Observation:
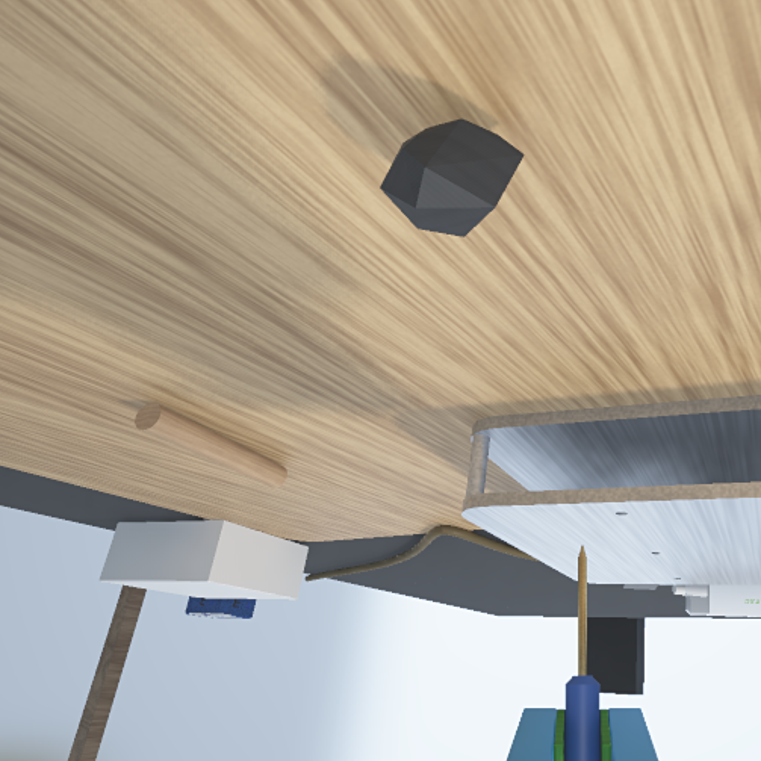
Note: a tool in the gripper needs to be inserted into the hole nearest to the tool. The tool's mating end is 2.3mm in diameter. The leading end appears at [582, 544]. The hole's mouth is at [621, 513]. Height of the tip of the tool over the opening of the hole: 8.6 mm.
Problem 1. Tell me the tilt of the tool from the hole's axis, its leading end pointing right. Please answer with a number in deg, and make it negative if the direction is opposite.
-3
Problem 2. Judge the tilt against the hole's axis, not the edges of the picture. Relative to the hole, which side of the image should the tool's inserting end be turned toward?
Right
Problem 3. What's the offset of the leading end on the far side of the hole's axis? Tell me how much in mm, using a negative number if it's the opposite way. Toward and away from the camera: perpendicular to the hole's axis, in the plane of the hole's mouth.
0.8
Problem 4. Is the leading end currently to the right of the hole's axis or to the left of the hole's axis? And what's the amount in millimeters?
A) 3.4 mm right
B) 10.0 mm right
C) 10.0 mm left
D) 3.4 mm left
C
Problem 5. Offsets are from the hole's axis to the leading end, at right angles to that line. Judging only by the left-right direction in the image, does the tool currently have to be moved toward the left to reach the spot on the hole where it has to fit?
No
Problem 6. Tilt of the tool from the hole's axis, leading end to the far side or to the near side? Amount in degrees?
0 degrees
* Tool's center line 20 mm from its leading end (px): [582, 622]
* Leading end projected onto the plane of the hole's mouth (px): [584, 512]
